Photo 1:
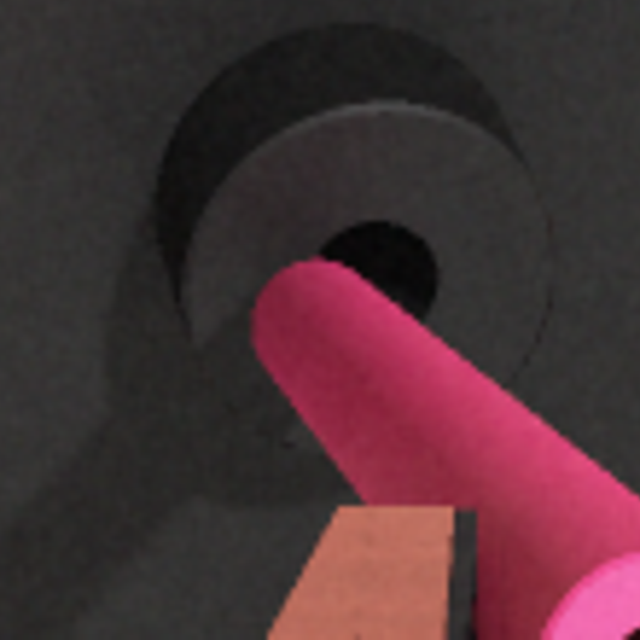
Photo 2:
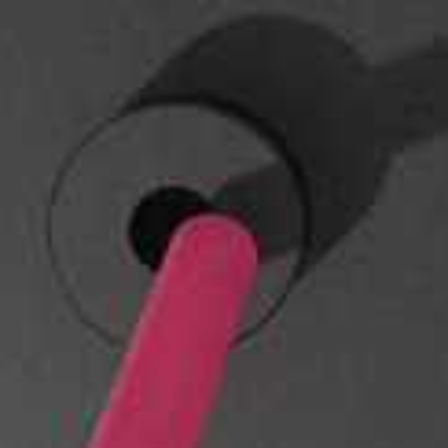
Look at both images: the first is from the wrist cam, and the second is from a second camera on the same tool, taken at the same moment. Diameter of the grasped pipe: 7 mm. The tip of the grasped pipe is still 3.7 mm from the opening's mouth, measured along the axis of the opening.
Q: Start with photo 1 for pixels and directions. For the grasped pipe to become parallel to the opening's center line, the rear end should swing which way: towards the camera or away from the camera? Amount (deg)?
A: Away, 21 degrees

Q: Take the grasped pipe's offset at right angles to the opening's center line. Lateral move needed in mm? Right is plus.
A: 3.7 mm

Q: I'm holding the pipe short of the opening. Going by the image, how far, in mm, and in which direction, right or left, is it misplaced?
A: 3.7 mm, left
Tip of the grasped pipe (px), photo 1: (315, 325)
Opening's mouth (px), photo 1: (372, 284)
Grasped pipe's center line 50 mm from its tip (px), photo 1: (406, 419)
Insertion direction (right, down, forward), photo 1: [-0.22, -0.20, 0.95]
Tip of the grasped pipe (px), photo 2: (213, 253)
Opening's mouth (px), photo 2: (174, 231)
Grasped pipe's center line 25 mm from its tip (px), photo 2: (155, 411)
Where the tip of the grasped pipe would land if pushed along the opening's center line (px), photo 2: (217, 247)
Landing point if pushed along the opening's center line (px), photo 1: (305, 295)
